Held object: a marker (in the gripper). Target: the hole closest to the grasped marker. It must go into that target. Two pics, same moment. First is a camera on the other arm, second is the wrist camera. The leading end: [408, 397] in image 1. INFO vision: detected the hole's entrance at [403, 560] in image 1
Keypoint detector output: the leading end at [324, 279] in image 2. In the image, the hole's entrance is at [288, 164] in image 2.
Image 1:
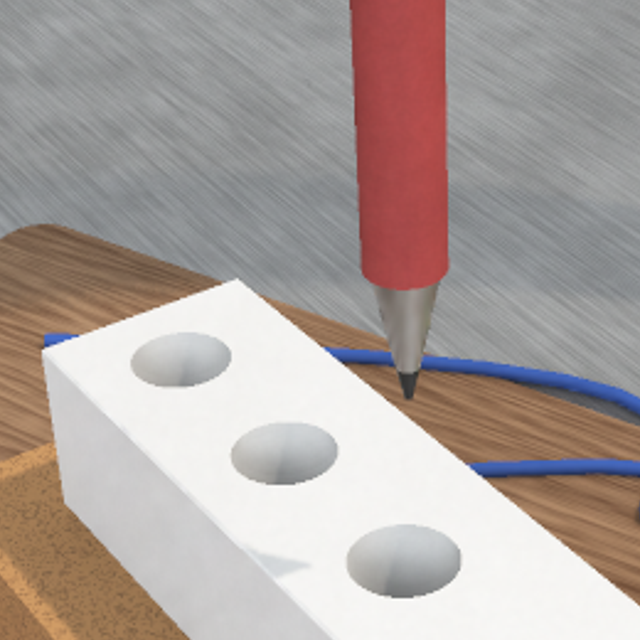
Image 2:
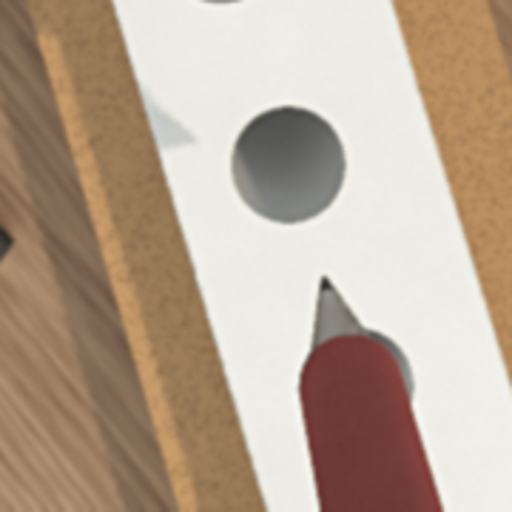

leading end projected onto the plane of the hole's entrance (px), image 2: [297, 168]
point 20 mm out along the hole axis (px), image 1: [400, 467]
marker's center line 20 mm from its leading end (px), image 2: [345, 365]
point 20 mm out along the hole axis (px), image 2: [302, 225]

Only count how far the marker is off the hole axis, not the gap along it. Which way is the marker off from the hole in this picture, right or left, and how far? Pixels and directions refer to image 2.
Right, 1 mm

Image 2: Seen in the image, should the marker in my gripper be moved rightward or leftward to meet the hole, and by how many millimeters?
Leftward, 1 mm
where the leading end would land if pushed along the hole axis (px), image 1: [413, 560]
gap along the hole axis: 34 mm

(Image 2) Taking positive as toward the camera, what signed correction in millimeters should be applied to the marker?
+1 mm

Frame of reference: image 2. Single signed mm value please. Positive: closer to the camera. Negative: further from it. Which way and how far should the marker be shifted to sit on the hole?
1
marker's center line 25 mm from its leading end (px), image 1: [404, 265]
